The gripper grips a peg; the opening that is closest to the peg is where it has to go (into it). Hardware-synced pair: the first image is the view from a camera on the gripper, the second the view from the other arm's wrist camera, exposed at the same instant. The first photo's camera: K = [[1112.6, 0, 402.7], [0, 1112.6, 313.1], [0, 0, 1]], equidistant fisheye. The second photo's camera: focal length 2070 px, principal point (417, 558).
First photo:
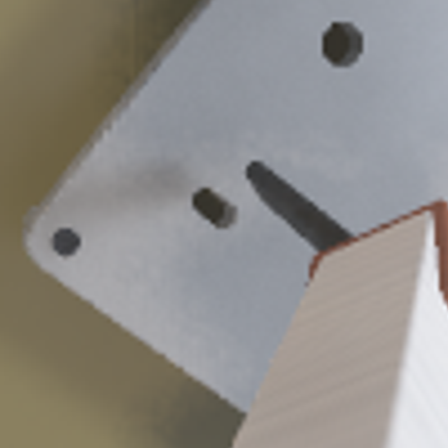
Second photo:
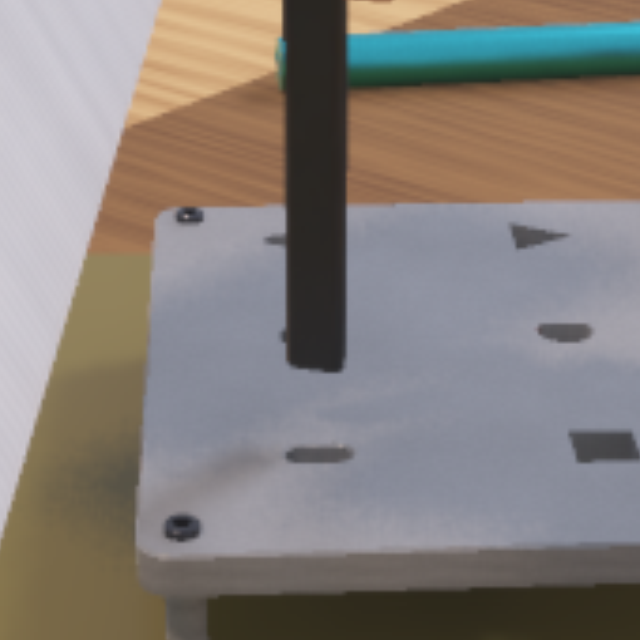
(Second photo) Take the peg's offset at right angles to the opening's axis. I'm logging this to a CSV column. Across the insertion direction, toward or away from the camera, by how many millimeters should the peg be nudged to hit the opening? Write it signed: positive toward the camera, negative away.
7.1
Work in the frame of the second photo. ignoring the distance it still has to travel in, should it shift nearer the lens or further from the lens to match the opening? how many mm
nearer the lens, 7.1 mm
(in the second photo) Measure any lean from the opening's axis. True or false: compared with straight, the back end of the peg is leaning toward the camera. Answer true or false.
true
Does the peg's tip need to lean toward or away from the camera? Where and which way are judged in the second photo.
It needs to lean toward the camera.
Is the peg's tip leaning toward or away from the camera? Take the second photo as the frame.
It's leaning away from the camera.
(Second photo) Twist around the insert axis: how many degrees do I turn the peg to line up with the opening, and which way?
17°, counterclockwise
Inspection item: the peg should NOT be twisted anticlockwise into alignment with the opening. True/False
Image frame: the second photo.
False
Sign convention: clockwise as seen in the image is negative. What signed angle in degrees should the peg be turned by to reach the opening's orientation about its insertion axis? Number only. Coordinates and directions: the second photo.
17
